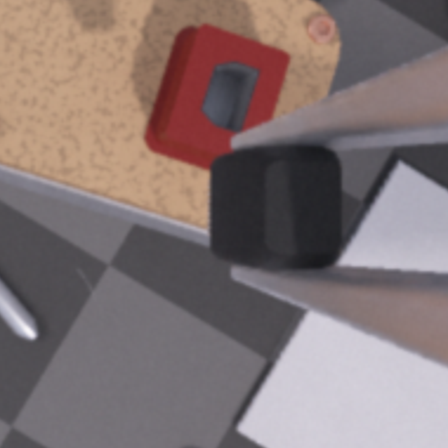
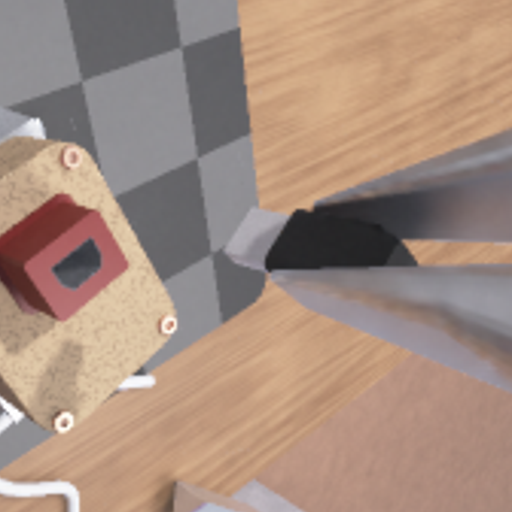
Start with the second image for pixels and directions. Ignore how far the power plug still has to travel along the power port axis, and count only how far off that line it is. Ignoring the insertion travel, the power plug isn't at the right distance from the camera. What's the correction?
Bring it closer to the camera.
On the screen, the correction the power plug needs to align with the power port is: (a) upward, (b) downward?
(b) downward
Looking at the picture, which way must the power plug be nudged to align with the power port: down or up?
Down
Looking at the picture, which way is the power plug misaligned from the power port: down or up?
Up
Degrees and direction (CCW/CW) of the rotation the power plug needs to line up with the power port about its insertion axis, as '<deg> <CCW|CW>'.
18 CW
